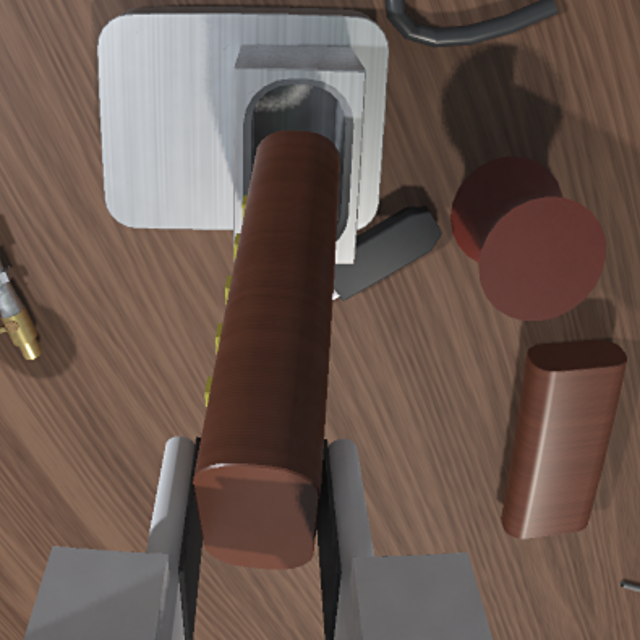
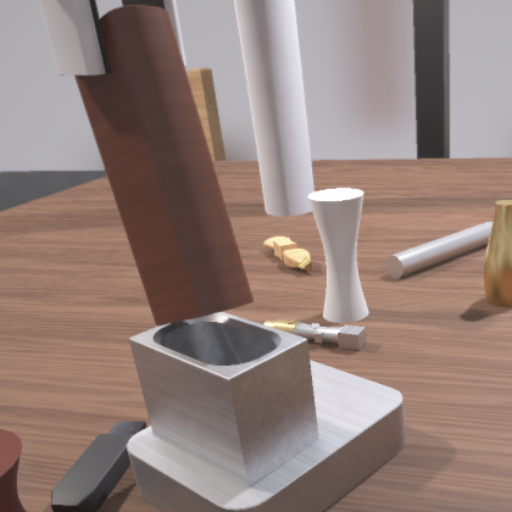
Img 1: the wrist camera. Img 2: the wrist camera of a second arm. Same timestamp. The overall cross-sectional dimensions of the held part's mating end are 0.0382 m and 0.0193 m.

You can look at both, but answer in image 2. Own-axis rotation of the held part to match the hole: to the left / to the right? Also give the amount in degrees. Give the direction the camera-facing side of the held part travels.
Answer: right, 0.2°
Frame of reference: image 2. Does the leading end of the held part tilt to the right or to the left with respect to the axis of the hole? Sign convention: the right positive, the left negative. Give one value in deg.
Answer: 6.3
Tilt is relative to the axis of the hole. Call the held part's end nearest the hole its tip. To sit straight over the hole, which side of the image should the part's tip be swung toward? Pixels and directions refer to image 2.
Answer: Left
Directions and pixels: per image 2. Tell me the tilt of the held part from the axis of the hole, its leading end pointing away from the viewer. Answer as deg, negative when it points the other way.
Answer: -19.0
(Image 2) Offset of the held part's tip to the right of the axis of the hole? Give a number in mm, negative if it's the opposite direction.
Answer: -2
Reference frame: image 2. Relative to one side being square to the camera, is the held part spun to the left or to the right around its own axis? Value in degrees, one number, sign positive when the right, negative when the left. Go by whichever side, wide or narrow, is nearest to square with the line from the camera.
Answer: 32.1
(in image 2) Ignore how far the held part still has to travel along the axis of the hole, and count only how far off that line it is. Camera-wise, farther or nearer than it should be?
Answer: Farther
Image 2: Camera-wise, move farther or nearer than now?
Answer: Nearer
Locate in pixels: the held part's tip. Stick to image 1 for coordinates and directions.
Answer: (296, 197)
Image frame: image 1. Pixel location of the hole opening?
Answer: (297, 170)
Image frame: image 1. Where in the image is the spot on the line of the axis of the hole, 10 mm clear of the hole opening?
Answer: (298, 183)
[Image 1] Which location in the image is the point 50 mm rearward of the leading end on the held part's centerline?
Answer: (276, 363)
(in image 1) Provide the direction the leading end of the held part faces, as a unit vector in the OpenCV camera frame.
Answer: [0.09, -0.66, 0.74]
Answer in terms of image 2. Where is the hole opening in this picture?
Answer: (216, 337)
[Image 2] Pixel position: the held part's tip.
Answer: (204, 314)
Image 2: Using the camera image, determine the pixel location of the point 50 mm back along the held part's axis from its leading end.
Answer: (153, 152)
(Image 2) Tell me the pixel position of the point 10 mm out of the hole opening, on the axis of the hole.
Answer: (210, 308)
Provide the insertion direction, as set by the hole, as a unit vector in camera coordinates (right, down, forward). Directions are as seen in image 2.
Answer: [0.05, 0.89, 0.46]
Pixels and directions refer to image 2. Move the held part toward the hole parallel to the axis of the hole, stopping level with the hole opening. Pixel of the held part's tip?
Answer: (208, 334)
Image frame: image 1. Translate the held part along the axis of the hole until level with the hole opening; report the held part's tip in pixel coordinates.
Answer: (296, 187)
